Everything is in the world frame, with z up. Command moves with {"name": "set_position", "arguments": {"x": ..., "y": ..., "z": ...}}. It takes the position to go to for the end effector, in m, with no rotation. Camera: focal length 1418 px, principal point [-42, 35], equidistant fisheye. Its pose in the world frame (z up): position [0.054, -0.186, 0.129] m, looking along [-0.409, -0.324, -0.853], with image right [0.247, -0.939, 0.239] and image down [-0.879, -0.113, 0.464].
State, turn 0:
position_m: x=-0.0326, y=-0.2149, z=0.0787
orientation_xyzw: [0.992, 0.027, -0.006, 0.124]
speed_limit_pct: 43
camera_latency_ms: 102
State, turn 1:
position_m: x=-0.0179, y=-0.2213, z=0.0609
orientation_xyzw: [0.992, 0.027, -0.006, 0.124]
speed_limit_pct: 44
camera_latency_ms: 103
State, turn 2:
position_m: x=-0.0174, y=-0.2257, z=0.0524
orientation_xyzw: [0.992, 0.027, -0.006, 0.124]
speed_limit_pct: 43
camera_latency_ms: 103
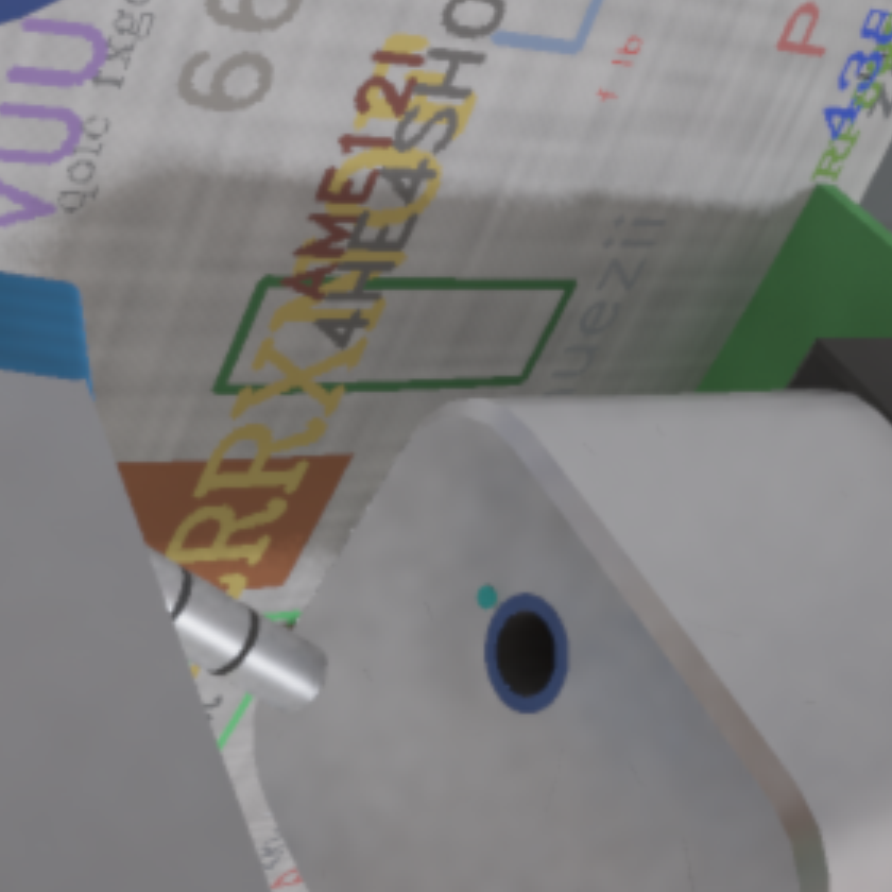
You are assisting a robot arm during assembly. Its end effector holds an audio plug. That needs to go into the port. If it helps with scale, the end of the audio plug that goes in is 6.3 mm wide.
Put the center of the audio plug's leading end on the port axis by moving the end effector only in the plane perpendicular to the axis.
{"name": "set_position", "arguments": {"x": -0.0032, "y": -0.2261, "z": 0.0626}}
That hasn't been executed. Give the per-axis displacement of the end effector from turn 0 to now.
x=0.0152, y=-0.0108, z=-0.0263
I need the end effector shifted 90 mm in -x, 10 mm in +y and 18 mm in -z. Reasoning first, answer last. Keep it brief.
Now at x=-0.0174, y=-0.2257, z=0.0524
Move by x=-0.0900, y=0.0100, z=-0.0180
x: -0.0174 - 0.0900 = -0.1074
y: -0.2257 + 0.0100 = -0.2157
z: 0.0524 - 0.0180 = 0.0344
=> {"name": "set_position", "arguments": {"x": -0.1074, "y": -0.2157, "z": 0.0344}}
